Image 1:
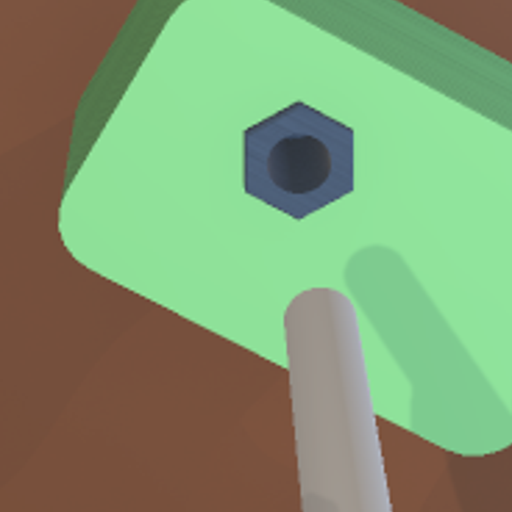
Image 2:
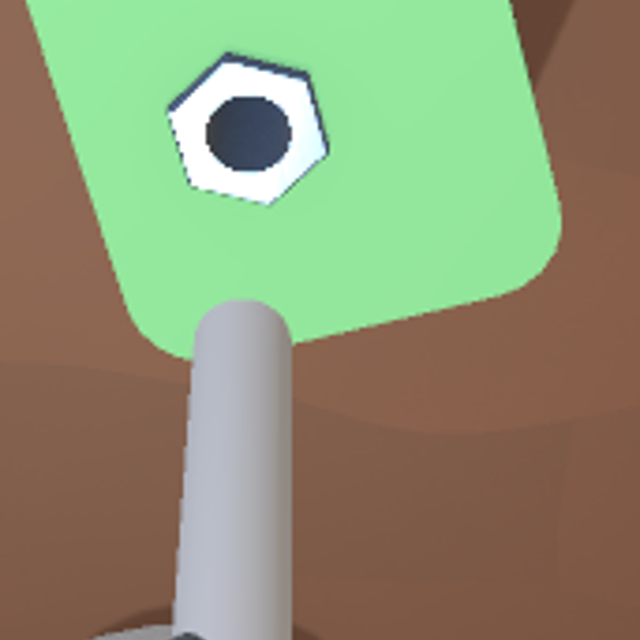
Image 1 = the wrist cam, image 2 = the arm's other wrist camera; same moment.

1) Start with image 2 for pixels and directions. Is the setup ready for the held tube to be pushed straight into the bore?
Yes. It's lined up and straight, so slide it straight in.
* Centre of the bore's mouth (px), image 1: [299, 164]
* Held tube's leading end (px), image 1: [320, 320]
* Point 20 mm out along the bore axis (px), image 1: [307, 224]
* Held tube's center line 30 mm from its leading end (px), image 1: [339, 462]
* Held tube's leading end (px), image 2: [242, 342]
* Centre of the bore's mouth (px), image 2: [248, 134]
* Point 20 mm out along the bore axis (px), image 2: [245, 216]
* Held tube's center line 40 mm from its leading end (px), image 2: [233, 605]
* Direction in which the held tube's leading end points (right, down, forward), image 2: [0.00, -0.39, 0.92]
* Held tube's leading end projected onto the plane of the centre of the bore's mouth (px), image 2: [250, 133]
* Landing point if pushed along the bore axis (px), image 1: [298, 164]
